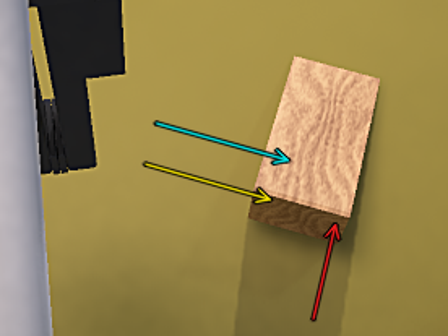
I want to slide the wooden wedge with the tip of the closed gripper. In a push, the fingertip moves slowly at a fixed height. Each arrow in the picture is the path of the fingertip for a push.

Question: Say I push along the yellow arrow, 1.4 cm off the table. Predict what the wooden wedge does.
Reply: It slides, and turns counterclockwise by about 25° (seen from above).
